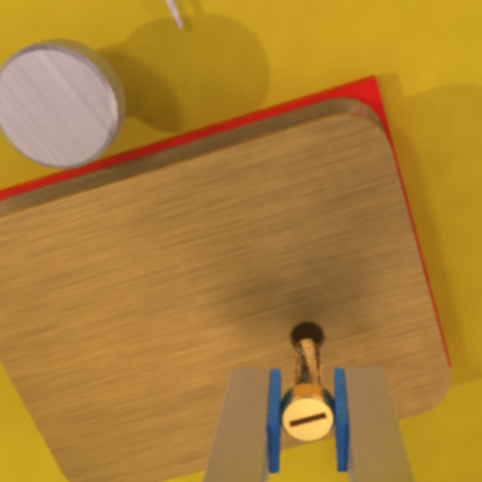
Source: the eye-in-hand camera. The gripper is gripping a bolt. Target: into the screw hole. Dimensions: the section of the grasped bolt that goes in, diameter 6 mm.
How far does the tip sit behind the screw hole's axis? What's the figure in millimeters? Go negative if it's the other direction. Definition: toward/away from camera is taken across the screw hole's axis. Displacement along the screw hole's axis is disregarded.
2.7

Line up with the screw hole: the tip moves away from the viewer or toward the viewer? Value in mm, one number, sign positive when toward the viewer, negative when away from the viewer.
2.7
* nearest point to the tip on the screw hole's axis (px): (307, 338)
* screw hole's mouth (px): (307, 336)
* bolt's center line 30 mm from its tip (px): (307, 419)
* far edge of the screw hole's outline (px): (307, 350)
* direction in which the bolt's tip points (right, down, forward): [-0.03, -0.44, 0.90]
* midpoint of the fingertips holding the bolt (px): (307, 391)
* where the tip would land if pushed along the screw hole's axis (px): (307, 346)
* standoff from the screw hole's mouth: 1.1 mm
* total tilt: 0°
